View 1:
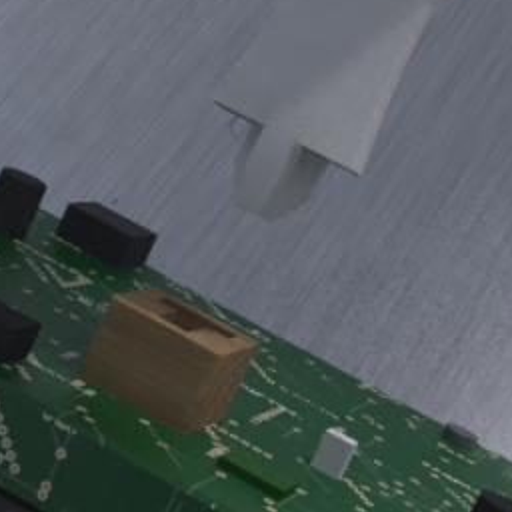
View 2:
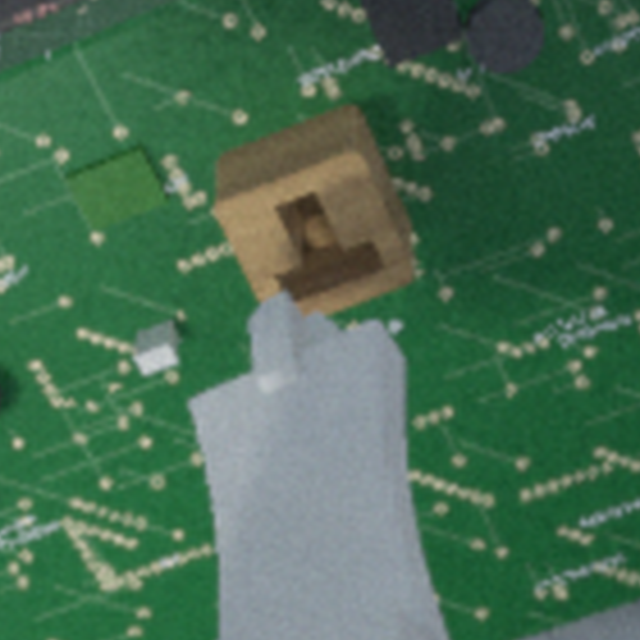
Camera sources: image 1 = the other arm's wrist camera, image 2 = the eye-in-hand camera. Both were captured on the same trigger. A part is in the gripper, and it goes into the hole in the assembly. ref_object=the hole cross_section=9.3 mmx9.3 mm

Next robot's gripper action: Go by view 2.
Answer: Swing the part's back end 4.5 degrees left and 9.6 degrees closer to the camera, pivoting on its leading end. Turn it 3.6 degrees clockwise, as seen from its back end. Shift the part 0.0023 m right and 0.0010 m farther from the camera. Then slide it straight in.
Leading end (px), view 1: (249, 210)
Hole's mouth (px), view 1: (187, 320)
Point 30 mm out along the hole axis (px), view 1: (305, 62)
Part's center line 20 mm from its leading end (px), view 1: (338, 38)
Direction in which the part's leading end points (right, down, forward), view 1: [-0.46, 0.89, 0.07]
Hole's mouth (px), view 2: (316, 243)
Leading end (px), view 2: (288, 314)
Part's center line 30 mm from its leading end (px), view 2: (321, 580)
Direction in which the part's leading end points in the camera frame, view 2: [-0.12, -0.74, 0.66]
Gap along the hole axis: 0.0139 m
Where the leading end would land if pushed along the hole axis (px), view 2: (289, 233)
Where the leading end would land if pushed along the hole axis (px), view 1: (194, 329)
